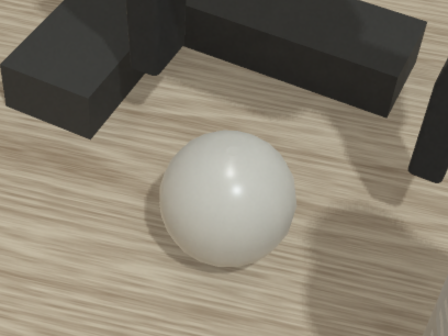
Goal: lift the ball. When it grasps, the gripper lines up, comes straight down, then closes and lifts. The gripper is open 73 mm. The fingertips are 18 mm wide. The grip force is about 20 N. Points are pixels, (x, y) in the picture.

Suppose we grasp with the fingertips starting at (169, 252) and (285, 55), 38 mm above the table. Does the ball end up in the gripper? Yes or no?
No
